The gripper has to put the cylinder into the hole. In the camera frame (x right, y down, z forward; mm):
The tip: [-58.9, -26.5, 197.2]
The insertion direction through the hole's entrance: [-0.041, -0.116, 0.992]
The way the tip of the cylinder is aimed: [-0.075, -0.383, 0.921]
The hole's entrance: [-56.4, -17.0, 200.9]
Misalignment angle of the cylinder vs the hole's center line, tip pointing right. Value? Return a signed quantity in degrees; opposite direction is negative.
-2

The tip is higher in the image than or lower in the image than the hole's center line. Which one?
Higher

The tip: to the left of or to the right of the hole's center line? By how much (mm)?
2.5 mm left

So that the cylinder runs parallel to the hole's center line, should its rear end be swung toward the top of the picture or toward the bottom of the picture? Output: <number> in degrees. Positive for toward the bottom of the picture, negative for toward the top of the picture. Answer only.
-16
